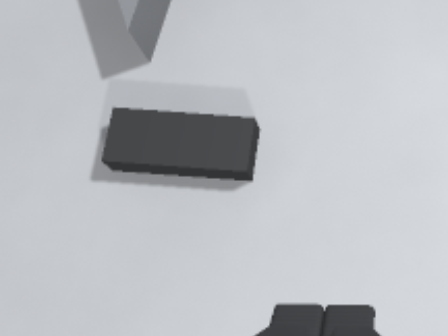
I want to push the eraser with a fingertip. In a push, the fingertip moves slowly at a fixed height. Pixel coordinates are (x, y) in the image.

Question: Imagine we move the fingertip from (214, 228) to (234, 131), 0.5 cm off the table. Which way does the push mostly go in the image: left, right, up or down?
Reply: up

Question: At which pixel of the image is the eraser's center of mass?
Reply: (183, 144)

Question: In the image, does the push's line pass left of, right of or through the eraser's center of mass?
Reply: Right of it

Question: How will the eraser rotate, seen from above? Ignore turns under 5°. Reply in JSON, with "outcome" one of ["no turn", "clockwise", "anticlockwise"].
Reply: {"outcome": "anticlockwise"}
